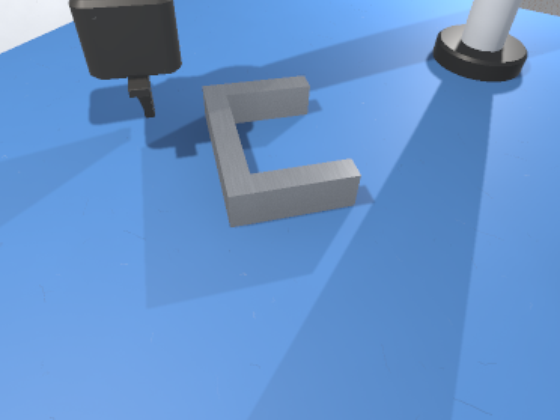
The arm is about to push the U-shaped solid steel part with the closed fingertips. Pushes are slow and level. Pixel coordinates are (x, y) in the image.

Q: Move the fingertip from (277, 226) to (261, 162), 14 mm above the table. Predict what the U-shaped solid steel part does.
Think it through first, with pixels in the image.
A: In the image, it goes mostly up.
The center of mass is at (256, 143).
The push's line passes through the center of mass.
Pushing up, through the center of mass, slides it with almost no turn.
Answer: It slides along with almost no turn.
